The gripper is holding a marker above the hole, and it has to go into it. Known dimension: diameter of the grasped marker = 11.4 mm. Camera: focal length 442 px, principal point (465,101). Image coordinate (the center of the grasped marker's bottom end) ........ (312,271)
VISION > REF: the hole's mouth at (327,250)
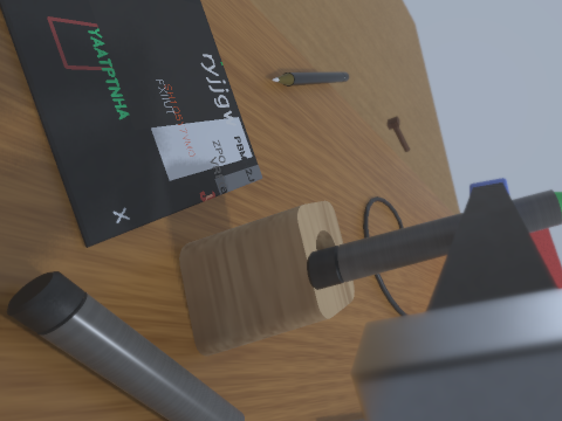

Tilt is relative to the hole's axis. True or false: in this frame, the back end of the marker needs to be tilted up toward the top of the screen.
True
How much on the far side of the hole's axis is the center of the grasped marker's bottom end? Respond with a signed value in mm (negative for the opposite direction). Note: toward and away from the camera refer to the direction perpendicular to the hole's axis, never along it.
-28
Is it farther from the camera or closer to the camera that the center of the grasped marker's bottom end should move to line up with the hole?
farther
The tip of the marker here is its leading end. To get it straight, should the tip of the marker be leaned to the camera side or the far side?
Lean it 11° to the far side.
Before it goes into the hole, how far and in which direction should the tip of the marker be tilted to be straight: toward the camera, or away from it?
11° away from the camera
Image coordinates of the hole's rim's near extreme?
(317,253)
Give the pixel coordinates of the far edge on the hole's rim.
(336,248)
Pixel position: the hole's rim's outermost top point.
(322,230)
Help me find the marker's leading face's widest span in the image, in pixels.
32 px
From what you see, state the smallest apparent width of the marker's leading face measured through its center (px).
10 px
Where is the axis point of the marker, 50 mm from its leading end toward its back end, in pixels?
(468,230)
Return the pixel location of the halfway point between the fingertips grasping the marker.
(495,219)
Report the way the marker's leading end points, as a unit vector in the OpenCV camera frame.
[-0.97, 0.23, -0.09]
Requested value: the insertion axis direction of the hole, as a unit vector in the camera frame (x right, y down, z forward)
[-0.94, 0.32, 0.08]
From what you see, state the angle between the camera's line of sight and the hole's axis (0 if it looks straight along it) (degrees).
64°
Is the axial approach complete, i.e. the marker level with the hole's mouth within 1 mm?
no
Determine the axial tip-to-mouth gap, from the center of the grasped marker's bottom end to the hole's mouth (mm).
8 mm
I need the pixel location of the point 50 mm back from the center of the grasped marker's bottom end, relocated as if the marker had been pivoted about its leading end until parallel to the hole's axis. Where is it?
(464,222)
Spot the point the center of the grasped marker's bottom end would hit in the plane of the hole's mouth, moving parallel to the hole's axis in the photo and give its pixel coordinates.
(289,278)
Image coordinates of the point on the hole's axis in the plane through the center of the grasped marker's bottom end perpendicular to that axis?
(345,244)
